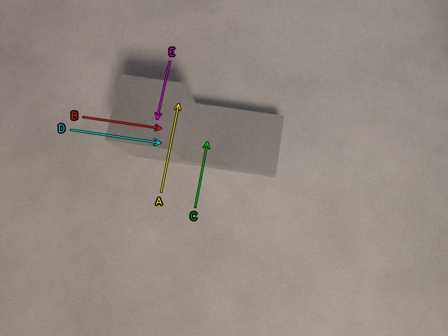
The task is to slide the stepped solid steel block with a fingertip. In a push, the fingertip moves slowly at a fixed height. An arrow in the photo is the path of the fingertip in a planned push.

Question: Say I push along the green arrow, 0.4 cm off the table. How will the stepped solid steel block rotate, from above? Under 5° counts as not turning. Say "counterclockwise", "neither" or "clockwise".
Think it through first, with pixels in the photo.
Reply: The push goes from (195, 207) to (207, 142).
In the photo, it goes mostly up.
The center of mass is at (183, 128). Projected to the push's height, it's at (187, 134).
The push's line passes right of the center of mass.
Pushing up, right of the center of mass, turns it counterclockwise.
Answer: counterclockwise
